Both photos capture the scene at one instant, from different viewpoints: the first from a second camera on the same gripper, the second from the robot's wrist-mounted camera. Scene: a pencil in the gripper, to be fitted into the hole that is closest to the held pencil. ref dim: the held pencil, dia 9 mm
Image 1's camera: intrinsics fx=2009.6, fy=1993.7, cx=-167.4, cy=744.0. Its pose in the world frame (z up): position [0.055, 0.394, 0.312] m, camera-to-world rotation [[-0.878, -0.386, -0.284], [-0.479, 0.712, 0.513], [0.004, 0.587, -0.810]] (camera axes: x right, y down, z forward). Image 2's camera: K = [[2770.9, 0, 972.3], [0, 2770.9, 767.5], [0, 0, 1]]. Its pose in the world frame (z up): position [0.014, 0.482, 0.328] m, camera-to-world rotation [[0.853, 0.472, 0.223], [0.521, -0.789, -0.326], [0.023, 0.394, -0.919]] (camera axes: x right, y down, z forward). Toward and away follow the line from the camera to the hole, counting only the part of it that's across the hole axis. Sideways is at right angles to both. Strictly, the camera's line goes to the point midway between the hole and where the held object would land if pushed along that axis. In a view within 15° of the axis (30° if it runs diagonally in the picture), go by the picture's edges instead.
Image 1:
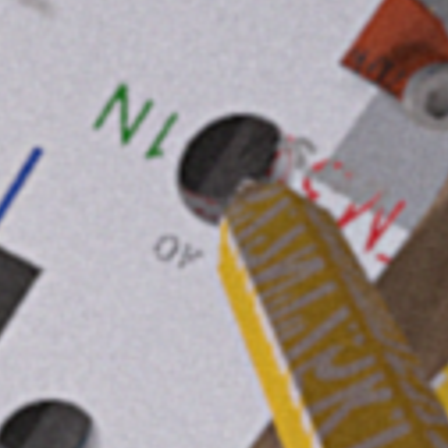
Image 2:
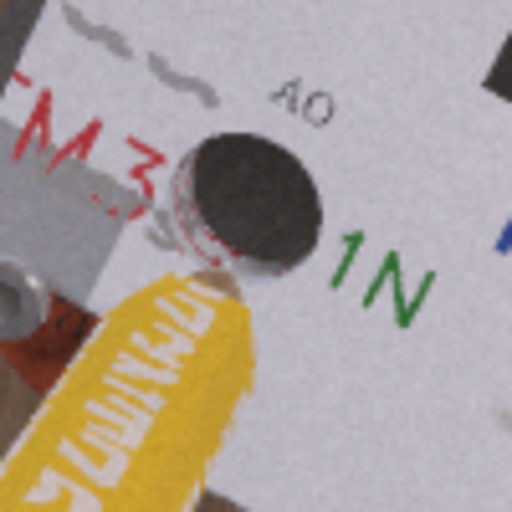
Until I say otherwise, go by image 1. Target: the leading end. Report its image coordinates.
(246, 185)
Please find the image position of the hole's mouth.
(235, 171)
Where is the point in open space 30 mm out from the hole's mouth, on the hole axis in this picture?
(307, 322)
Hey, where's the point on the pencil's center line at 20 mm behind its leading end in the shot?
(286, 268)
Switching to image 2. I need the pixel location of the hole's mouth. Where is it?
(244, 209)
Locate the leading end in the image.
(228, 271)
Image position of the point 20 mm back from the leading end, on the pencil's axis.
(163, 380)
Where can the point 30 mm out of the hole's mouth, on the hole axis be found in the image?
(122, 326)
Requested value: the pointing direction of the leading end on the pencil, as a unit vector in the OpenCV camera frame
[-0.06, -0.46, 0.89]
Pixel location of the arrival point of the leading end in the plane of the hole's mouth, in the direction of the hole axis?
(258, 241)
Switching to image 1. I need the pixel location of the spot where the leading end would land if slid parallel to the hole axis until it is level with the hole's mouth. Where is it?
(228, 148)
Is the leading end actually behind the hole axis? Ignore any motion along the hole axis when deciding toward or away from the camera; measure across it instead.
No
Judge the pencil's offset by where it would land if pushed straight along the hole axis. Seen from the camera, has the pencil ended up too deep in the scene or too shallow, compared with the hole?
Too shallow
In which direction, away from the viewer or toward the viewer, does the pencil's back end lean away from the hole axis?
Toward
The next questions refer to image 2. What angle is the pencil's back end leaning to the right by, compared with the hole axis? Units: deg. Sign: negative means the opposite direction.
2
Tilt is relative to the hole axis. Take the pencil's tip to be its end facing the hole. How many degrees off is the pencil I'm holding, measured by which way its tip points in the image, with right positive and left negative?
-2°
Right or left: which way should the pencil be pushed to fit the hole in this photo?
It should be pushed to the left.
